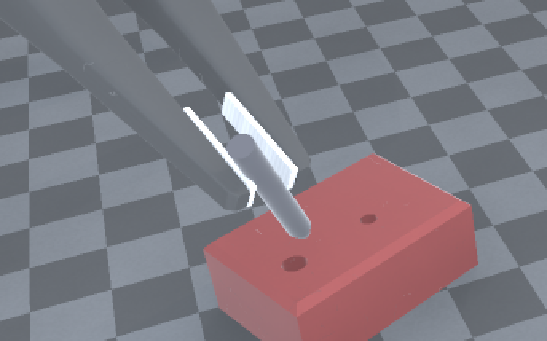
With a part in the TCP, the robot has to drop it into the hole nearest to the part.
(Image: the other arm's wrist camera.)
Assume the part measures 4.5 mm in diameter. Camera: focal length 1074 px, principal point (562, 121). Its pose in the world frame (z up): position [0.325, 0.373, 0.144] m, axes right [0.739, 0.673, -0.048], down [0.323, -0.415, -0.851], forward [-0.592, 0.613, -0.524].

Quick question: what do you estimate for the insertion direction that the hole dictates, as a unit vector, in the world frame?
[0.00, 0.00, -1.00]
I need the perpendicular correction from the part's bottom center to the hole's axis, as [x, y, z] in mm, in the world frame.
[-3.0, -1.5, 0.0]
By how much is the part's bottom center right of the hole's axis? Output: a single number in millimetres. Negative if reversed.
+2.8
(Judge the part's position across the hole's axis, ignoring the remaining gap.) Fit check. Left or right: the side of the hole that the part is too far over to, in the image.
Right
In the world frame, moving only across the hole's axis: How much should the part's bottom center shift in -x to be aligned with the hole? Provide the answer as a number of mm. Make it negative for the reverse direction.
+3.0
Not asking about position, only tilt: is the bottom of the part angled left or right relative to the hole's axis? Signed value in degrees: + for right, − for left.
+11
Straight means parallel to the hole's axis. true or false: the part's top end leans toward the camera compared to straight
true
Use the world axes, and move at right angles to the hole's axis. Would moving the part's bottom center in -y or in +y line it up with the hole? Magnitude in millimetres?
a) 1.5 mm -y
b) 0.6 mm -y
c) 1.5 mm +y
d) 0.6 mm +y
a
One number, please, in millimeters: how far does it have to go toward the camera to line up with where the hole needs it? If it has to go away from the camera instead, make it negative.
-1.9 mm
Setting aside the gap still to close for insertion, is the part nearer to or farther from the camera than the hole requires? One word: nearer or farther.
nearer
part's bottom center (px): (303, 232)
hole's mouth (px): (294, 263)
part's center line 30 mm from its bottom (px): (249, 158)
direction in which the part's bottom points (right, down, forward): [0.08, 0.49, 0.87]
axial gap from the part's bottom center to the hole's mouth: 8.0 mm
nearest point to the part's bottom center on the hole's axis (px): (286, 230)
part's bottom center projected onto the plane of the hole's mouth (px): (310, 266)
